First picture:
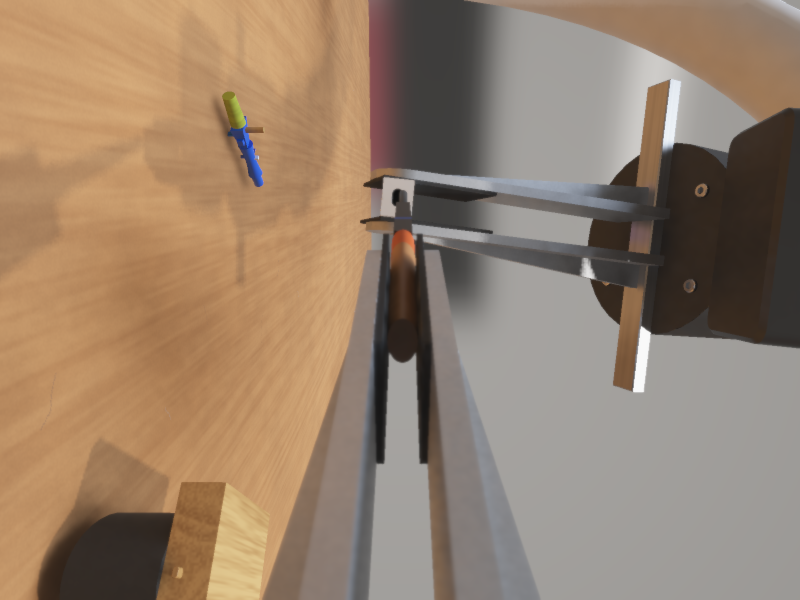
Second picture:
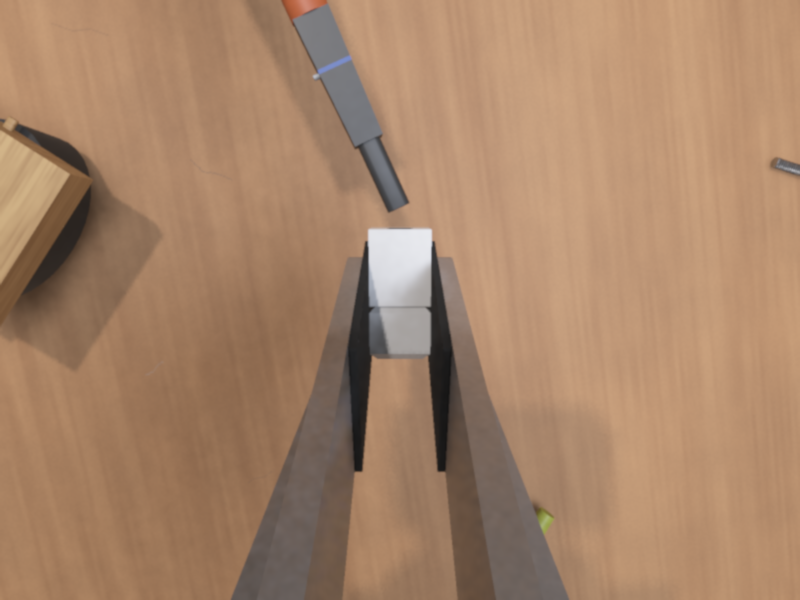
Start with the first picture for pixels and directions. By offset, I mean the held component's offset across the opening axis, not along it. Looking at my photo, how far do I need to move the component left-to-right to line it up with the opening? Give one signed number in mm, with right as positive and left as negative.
-1 mm

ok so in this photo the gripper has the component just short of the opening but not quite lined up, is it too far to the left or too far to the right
too far to the right

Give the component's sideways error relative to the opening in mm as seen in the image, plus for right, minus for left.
+1 mm

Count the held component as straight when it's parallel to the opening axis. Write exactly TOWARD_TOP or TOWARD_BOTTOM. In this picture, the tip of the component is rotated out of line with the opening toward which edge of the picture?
TOWARD_TOP

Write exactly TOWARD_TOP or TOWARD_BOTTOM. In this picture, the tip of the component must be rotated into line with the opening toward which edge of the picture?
TOWARD_BOTTOM

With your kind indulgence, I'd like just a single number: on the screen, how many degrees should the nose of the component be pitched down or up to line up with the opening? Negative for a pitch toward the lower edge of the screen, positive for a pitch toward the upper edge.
-24.8°

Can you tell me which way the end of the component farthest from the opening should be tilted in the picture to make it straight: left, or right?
Right

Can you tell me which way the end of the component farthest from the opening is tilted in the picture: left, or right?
Left

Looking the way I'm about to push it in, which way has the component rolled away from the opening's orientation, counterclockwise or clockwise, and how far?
Counterclockwise, 5.8°.

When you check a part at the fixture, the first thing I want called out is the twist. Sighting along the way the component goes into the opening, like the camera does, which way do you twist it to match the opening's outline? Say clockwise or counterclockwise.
clockwise

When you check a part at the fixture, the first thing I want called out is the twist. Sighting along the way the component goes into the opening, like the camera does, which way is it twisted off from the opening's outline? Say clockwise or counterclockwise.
counterclockwise
